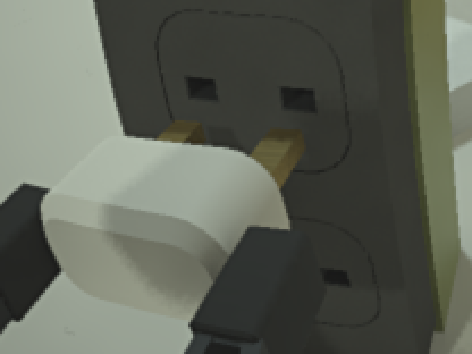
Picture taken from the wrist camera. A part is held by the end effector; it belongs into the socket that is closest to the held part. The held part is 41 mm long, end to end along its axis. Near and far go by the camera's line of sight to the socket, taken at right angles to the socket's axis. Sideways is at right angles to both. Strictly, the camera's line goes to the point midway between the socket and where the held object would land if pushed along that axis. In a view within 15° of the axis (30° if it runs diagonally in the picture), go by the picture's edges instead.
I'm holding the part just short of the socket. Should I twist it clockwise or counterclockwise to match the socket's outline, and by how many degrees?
Clockwise, 3 degrees.

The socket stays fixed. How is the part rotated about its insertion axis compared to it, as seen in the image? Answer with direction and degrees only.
counterclockwise 3 degrees

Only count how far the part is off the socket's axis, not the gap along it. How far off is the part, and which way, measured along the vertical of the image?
3 mm toward the bottom
